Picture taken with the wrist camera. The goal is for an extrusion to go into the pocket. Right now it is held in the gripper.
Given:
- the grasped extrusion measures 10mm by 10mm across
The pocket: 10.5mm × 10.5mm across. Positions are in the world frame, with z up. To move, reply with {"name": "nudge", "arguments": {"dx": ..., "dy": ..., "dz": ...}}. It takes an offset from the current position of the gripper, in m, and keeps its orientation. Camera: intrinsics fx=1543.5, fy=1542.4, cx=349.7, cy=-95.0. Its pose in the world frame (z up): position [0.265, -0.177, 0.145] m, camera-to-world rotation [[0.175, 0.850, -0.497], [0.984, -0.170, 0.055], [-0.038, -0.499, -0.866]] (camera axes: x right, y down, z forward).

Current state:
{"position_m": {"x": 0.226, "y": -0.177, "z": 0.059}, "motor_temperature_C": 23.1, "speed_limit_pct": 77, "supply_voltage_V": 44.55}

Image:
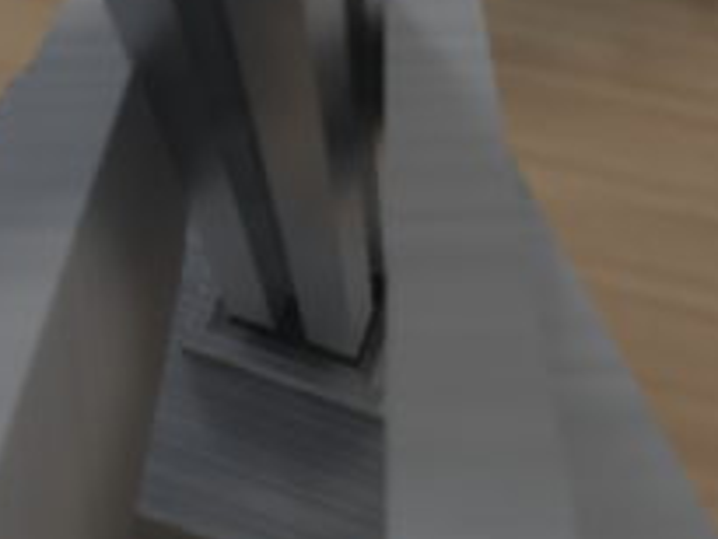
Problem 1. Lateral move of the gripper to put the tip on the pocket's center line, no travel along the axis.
{"name": "nudge", "arguments": {"dx": 0.000, "dy": 0.000, "dz": 0.000}}
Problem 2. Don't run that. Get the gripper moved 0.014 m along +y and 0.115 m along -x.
{"name": "nudge", "arguments": {"dx": -0.115, "dy": 0.014, "dz": 0.000}}
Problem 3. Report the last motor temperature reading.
23.1 C
